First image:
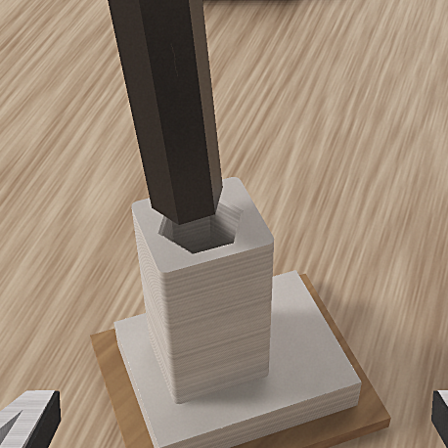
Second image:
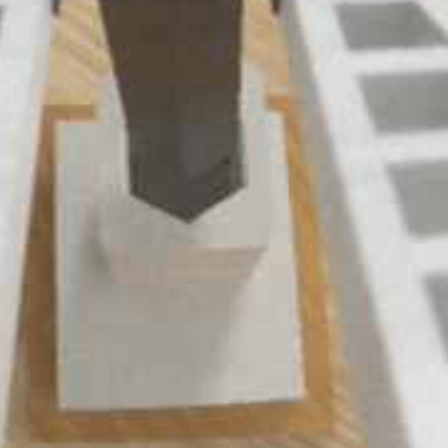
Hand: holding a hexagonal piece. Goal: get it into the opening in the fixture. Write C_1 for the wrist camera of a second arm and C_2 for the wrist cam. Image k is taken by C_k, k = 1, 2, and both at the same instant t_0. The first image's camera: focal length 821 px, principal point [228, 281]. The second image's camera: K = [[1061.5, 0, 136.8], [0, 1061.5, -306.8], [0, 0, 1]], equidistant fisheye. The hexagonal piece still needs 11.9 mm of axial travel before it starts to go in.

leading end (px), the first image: [187, 197]
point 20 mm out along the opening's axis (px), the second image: [186, 133]
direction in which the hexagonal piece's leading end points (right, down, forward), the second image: [0.07, 0.69, 0.72]
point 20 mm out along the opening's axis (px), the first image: [198, 175]
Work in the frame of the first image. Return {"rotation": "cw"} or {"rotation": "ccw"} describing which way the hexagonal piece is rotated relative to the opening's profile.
{"rotation": "cw"}
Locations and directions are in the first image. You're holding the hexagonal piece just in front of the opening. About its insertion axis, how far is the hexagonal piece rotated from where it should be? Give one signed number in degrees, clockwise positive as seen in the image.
+2°
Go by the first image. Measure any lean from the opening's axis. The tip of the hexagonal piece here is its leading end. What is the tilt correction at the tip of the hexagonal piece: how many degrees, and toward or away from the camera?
4° toward the camera
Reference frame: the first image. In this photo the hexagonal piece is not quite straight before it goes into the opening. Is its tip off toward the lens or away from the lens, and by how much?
Away from the lens, 4°
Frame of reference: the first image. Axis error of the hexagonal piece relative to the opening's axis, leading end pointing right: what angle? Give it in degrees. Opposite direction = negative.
4
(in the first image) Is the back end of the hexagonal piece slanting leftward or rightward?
It slants leftward.
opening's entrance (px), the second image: [183, 158]
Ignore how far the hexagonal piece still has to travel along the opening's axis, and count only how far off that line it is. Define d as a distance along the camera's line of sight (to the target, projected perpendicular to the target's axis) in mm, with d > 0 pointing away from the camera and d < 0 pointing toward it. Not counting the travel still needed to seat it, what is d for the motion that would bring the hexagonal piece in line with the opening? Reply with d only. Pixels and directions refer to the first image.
1.0
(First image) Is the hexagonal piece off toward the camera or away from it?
toward
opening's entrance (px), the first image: [201, 222]
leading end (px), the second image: [185, 124]
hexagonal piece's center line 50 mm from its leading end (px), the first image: [166, 67]
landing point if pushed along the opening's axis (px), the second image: [183, 140]
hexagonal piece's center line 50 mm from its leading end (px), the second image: [174, 14]
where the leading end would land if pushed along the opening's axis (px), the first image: [189, 224]
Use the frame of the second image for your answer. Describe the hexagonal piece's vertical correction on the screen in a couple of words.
Move it down
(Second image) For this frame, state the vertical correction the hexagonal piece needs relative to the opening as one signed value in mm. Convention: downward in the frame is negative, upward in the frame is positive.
-4.1 mm
